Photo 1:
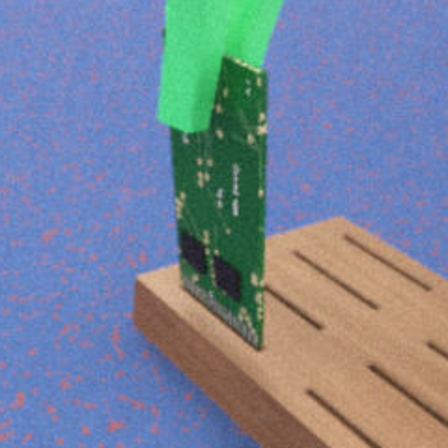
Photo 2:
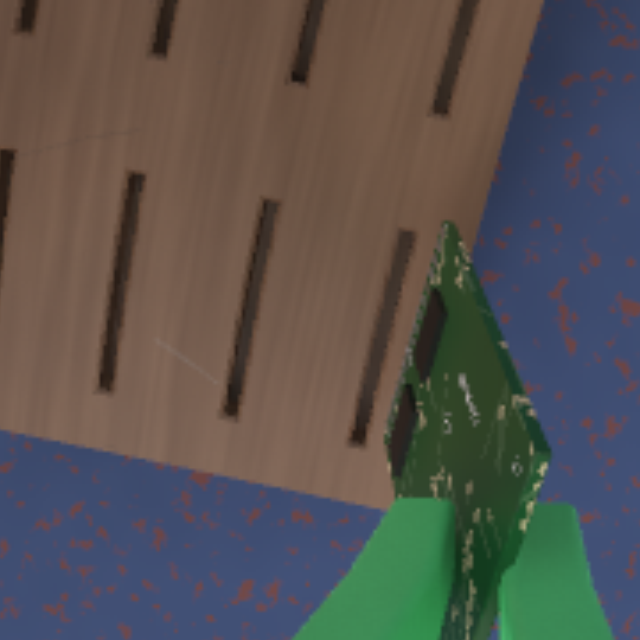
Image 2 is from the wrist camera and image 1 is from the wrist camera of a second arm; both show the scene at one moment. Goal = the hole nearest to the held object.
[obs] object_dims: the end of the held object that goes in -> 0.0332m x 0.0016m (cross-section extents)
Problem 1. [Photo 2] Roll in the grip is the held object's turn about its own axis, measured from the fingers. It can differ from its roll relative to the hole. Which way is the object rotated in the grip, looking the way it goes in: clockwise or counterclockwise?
clockwise
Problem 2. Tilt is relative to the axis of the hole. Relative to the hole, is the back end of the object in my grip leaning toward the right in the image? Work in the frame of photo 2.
Yes
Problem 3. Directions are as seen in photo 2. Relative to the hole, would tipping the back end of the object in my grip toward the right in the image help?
No
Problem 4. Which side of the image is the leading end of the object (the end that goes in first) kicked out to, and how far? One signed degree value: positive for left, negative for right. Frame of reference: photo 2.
9°
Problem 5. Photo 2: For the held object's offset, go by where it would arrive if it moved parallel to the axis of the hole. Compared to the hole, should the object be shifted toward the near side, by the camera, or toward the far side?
Toward the far side, 4.3 mm.
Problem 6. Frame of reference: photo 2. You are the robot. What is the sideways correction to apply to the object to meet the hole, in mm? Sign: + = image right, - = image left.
-4.8 mm
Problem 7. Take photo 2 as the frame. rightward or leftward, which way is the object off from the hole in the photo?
rightward
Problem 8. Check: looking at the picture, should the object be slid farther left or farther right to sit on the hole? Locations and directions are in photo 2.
Farther left
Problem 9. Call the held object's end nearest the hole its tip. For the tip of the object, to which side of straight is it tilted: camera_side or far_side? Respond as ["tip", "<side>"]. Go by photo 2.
["tip", "camera_side"]
